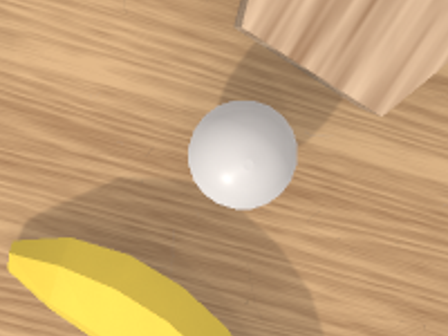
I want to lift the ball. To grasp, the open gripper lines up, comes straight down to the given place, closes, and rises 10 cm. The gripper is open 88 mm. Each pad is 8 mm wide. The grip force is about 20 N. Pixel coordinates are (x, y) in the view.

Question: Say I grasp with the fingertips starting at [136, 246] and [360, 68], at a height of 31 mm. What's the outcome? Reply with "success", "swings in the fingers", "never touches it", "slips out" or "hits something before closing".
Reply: slips out
